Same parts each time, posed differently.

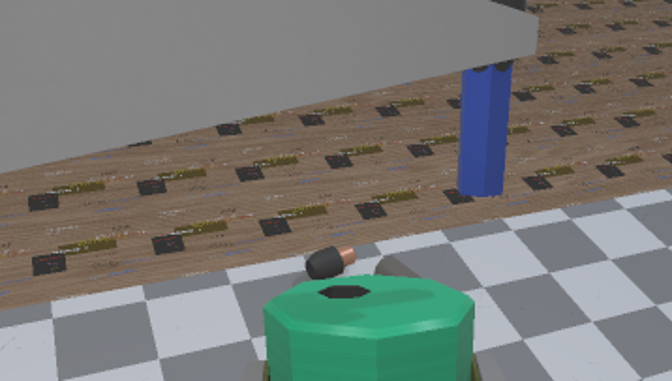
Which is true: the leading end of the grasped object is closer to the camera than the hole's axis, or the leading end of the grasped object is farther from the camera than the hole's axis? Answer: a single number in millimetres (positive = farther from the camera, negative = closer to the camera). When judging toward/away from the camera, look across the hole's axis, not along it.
3.0

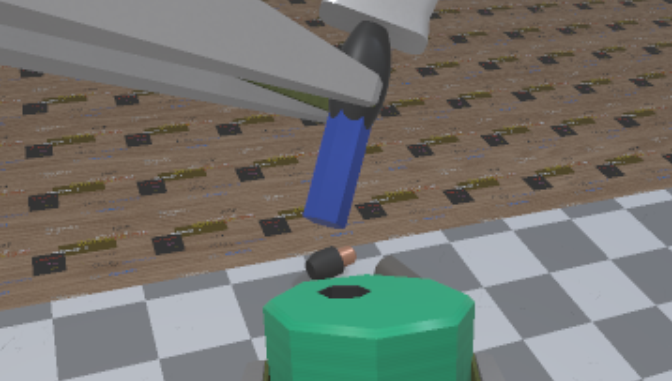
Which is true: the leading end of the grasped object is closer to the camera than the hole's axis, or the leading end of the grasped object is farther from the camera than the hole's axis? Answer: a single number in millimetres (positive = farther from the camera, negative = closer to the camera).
13.1
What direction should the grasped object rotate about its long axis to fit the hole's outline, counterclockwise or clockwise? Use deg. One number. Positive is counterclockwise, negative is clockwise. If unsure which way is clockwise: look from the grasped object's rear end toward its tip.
-2.7

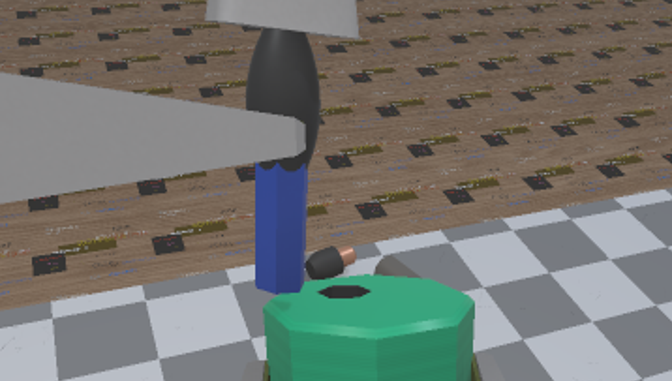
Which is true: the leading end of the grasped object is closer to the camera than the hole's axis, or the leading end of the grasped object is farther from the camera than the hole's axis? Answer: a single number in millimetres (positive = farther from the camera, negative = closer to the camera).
-7.3

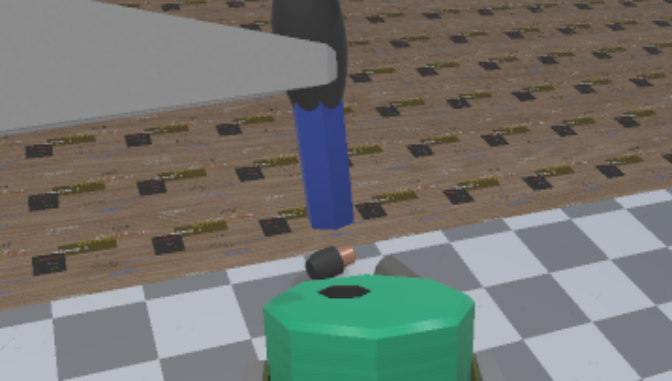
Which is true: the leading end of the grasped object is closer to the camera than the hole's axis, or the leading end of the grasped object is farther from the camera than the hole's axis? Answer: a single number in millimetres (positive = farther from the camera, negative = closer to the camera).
-0.1
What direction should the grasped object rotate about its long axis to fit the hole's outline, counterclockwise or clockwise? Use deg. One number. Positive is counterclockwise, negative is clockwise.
19.6

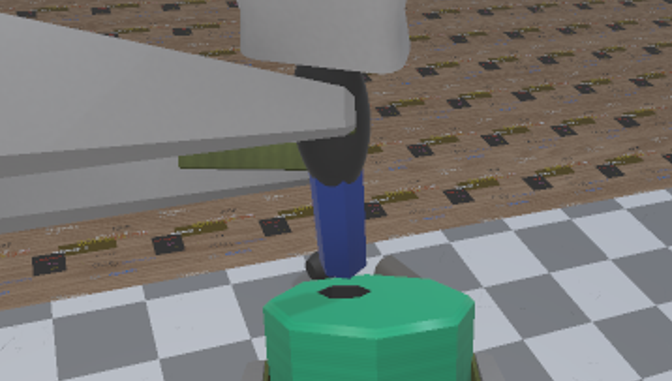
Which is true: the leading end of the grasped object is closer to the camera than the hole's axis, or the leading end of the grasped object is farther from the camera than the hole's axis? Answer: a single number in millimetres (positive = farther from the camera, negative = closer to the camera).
-2.0
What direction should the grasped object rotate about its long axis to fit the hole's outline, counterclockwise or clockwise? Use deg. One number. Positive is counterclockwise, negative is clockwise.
15.3

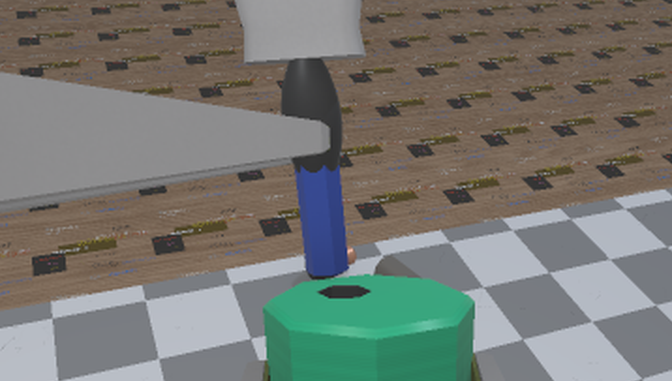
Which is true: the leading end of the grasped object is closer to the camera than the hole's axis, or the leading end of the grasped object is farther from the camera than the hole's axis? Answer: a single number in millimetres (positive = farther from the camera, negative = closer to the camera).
13.1
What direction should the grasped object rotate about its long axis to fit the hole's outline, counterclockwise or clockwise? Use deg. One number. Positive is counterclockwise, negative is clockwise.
8.2

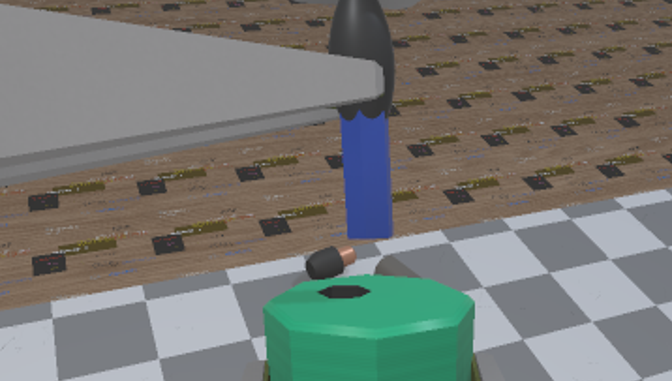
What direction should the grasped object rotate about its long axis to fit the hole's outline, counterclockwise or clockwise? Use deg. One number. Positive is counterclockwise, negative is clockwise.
-16.5

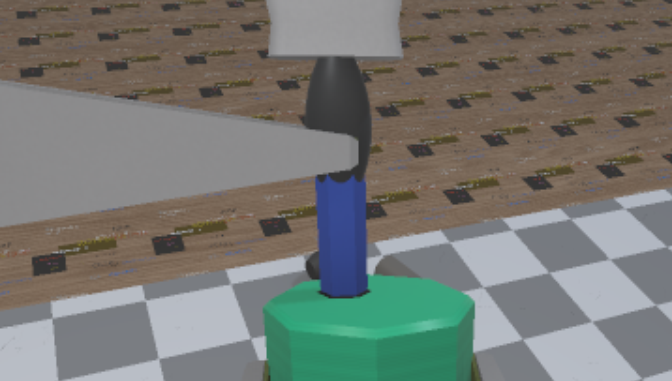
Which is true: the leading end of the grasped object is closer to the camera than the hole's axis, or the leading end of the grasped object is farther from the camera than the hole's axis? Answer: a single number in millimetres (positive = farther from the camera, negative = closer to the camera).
0.0
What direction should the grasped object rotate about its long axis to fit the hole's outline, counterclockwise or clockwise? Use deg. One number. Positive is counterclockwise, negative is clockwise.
0.0
